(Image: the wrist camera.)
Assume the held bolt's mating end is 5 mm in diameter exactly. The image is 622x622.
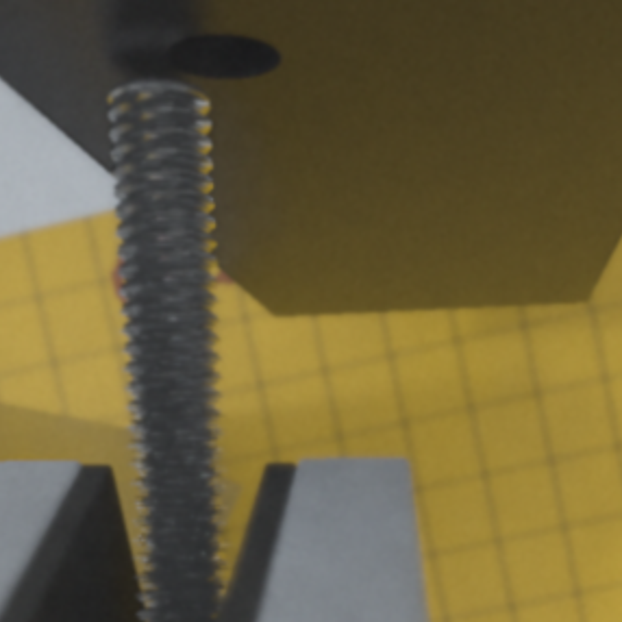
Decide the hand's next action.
Shift the held bolt 3 mm to the right and 3 mm nearer to the camera. Then push it straight in.

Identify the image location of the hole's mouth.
[223, 57]

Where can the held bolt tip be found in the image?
[158, 95]

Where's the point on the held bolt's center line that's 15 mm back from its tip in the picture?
[175, 406]

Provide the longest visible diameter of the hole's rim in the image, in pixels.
117 px

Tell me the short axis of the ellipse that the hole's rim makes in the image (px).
46 px

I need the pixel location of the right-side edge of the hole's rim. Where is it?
[281, 59]

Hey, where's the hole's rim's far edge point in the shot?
[223, 79]

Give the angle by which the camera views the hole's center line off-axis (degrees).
69 degrees

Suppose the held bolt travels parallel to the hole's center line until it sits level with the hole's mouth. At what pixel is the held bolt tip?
[157, 78]

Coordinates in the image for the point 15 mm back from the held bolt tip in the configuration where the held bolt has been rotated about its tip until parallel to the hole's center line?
[175, 406]
